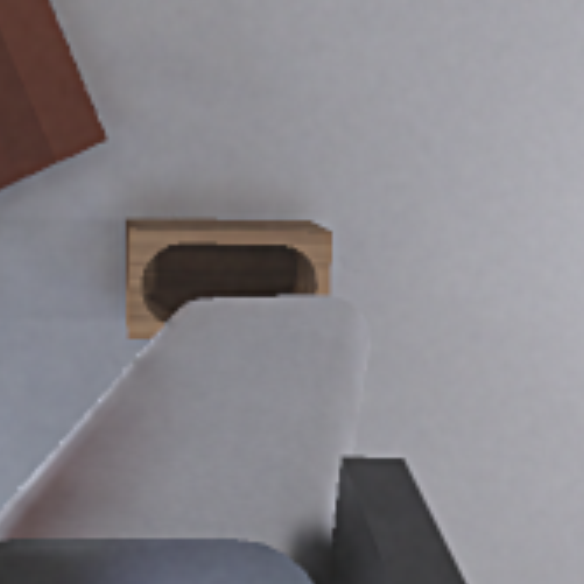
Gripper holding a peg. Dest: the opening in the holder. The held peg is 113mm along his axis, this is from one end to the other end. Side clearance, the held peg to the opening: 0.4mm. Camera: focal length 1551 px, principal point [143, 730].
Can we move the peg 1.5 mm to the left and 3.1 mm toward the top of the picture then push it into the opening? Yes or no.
No. Tilt the peg's rear end 10.6° to the right and 2.7° toward the top of the picture, pivoting on its leading end. Roll it 3.3° clockwise, as seen from its rear end. Then make that move, and push it straight in.
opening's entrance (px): [229, 286]
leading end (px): [265, 343]
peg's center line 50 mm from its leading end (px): [224, 426]
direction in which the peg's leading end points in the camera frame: [0.16, -0.40, 0.90]
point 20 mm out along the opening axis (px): [239, 299]
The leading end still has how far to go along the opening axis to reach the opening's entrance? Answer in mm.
Unclear when looking along the axis: probably 27 to 55 mm. A look from the side would settle it.
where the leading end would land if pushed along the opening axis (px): [237, 305]
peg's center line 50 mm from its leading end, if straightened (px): [310, 406]
